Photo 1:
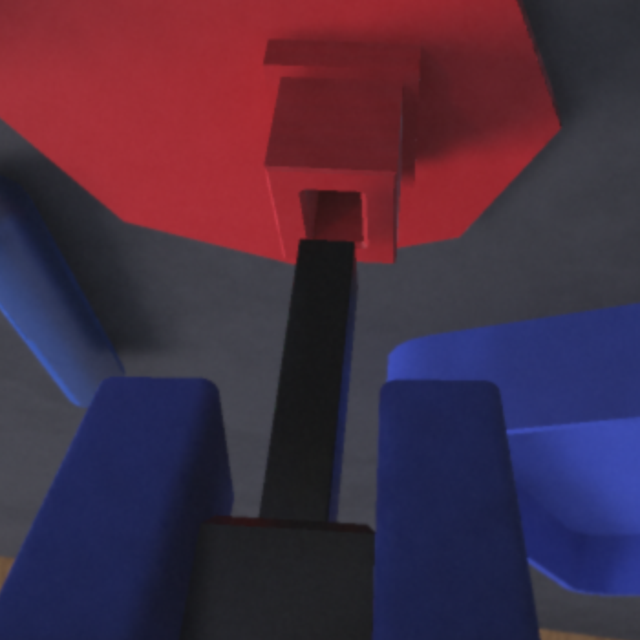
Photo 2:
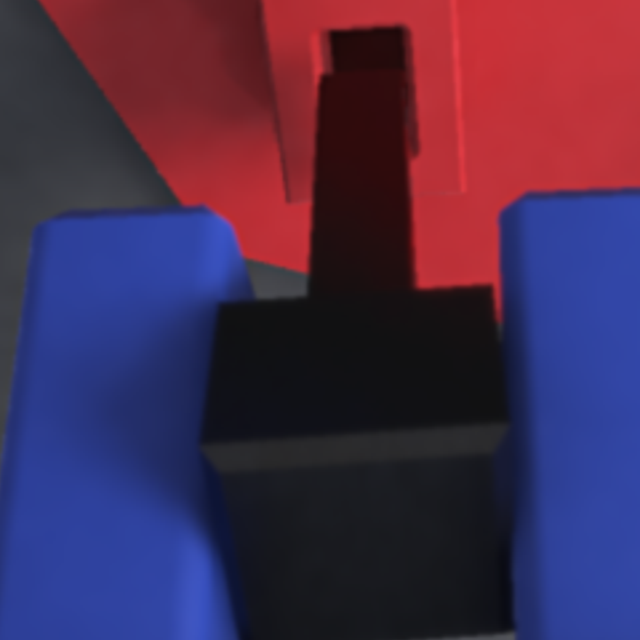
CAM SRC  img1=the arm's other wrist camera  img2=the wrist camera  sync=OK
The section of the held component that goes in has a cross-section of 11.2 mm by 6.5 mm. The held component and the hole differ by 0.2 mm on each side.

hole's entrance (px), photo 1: (335, 220)
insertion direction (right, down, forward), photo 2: [-0.07, -0.59, 0.81]
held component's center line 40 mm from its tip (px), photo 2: (368, 493)
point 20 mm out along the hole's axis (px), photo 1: (317, 370)
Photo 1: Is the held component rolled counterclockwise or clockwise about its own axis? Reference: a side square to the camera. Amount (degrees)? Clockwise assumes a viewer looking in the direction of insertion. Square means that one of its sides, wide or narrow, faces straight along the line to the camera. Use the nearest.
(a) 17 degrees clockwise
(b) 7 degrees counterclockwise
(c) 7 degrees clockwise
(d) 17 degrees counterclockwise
b
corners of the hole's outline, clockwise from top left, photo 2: (317, 34), (403, 29), (412, 154), (331, 160)
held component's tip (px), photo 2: (366, 135)
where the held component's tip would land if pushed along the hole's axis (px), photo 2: (366, 96)
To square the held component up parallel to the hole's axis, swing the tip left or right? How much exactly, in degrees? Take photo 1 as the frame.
0 degrees
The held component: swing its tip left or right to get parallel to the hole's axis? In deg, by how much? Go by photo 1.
0 degrees
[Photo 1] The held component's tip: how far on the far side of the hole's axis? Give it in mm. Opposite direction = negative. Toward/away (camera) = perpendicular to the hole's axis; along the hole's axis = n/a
0.0
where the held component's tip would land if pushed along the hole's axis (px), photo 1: (335, 220)
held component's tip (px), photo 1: (329, 265)
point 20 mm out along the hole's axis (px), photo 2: (367, 231)
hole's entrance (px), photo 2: (366, 96)
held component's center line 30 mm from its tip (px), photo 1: (299, 528)
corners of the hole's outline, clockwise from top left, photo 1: (303, 192), (360, 194), (363, 246), (311, 244)
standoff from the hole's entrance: 6.5 mm
